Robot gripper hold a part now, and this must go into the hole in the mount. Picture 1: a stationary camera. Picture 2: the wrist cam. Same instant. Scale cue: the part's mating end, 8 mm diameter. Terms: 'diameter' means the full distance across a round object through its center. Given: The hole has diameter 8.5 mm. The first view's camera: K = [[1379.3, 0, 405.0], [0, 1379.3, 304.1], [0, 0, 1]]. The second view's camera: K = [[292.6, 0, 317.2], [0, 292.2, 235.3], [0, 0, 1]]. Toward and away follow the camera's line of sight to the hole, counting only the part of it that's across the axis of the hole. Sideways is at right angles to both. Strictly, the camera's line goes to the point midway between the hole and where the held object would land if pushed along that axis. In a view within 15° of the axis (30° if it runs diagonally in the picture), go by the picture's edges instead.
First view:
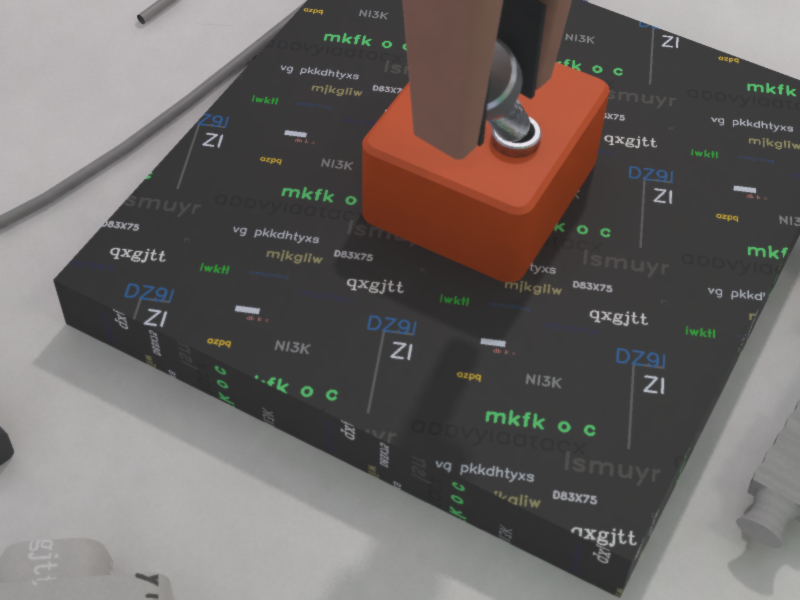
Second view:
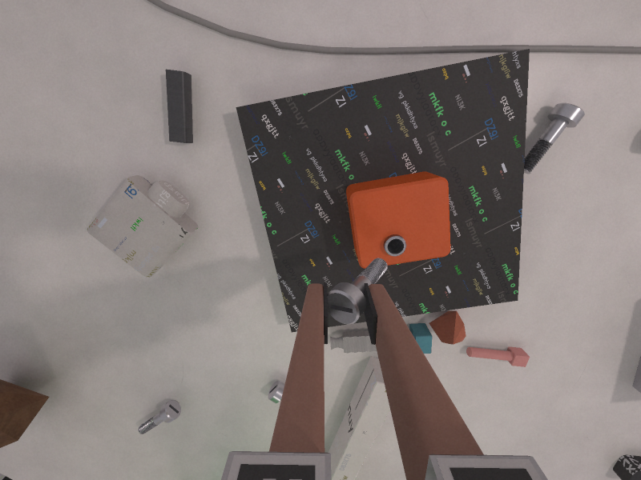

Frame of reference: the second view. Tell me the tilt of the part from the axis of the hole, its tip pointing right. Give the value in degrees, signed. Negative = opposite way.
31
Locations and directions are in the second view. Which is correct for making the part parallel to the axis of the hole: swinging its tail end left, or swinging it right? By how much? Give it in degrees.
31 degrees right
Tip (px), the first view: (512, 124)
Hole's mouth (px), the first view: (516, 130)
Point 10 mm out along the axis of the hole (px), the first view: (520, 98)
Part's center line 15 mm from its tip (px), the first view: (499, 106)
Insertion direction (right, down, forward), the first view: [-0.02, 0.60, 0.80]
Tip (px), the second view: (380, 264)
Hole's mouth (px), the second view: (395, 246)
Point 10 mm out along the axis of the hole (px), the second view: (400, 253)
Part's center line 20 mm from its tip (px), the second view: (362, 284)
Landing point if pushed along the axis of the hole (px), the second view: (375, 255)
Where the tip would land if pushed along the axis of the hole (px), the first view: (507, 164)
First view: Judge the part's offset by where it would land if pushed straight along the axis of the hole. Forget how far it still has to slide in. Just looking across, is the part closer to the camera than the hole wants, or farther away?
closer
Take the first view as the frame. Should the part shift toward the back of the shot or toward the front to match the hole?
Toward the back
